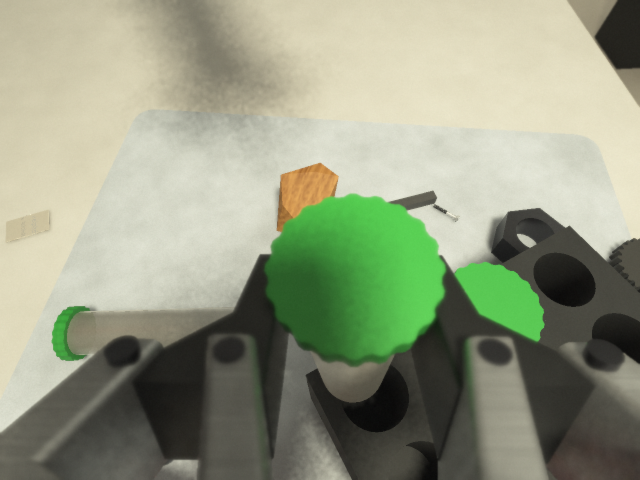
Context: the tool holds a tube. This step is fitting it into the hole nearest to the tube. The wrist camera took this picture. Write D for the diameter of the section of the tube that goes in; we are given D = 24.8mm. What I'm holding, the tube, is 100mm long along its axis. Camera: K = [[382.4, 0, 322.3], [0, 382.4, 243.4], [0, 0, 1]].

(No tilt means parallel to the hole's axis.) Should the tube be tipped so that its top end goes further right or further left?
right

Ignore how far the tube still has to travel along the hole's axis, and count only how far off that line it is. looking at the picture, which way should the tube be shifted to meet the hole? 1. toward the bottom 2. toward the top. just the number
1

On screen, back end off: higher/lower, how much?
Lower, 2°

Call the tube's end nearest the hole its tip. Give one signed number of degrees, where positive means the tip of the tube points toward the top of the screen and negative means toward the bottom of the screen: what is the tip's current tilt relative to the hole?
2

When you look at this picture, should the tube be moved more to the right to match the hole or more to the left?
right

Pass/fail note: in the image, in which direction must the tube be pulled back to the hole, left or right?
Right
